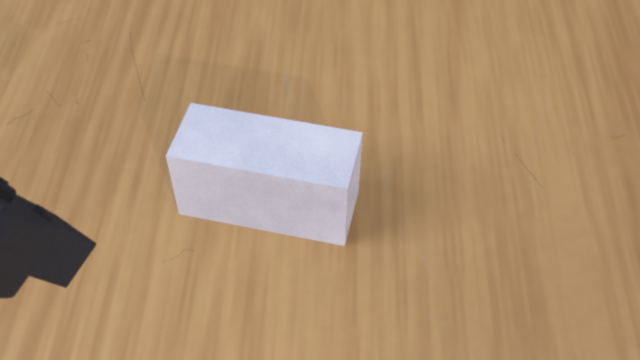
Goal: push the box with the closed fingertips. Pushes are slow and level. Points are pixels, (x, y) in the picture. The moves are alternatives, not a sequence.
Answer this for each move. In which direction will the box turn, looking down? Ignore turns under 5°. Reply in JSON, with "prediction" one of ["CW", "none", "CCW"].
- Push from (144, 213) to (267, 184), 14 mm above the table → {"prediction": "CW"}
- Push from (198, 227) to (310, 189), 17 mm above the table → {"prediction": "CCW"}
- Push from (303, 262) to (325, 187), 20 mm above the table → {"prediction": "CCW"}
